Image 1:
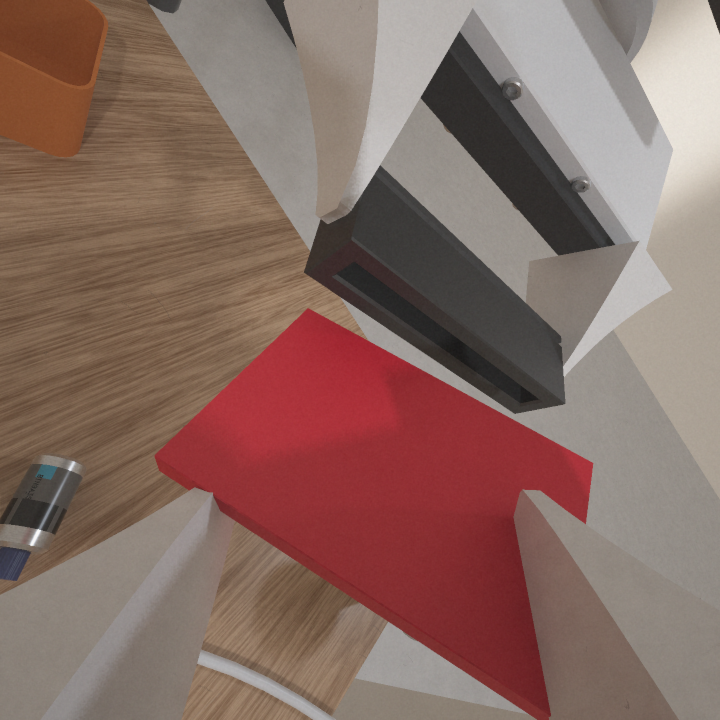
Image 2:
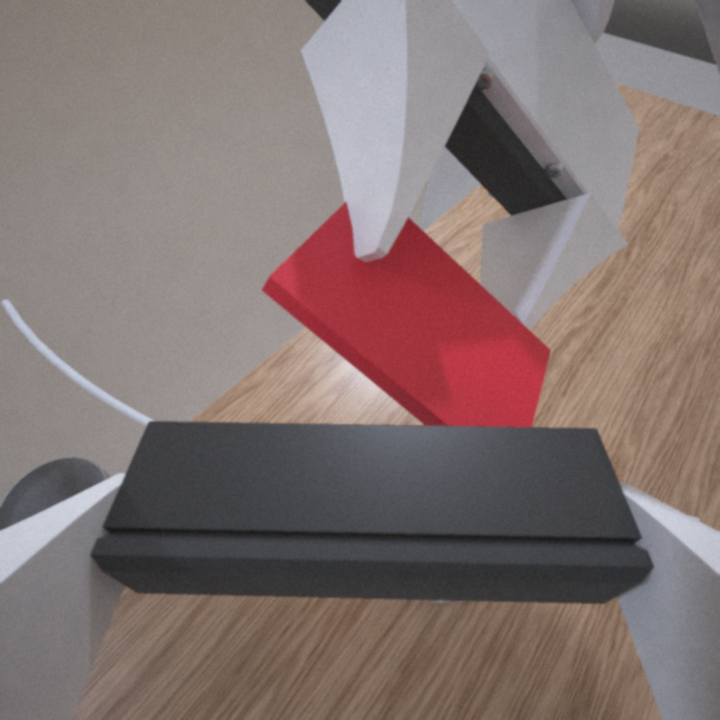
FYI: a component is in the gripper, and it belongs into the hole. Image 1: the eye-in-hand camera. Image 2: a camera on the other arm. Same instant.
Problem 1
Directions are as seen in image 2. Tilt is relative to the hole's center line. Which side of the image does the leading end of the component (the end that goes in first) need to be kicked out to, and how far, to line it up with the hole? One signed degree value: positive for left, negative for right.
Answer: -24°
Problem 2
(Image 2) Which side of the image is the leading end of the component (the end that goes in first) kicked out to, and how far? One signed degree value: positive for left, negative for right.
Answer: 24°
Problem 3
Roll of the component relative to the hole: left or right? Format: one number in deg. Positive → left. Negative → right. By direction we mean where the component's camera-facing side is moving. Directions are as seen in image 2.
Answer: -33
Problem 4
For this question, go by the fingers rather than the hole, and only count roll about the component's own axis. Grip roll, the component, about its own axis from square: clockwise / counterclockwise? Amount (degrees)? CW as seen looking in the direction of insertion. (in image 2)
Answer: clockwise, 14°
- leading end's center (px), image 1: (438, 387)
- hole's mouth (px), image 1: (454, 349)
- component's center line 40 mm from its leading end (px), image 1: (349, 557)
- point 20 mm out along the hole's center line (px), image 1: (447, 428)
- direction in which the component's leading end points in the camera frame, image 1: [0.45, -0.61, 0.65]
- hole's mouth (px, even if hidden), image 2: (370, 446)
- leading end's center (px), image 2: (394, 391)
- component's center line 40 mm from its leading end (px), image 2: (453, 282)
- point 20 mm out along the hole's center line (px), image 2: (371, 365)
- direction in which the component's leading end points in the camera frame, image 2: [-0.43, 0.68, -0.60]
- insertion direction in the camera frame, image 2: [-0.02, 0.74, -0.67]
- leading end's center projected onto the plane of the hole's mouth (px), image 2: (396, 444)
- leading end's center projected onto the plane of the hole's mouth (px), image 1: (443, 339)
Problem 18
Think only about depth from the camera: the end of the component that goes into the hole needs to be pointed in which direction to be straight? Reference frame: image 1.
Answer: Toward the camera
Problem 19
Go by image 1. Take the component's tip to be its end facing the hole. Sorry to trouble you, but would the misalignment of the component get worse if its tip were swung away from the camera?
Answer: Yes
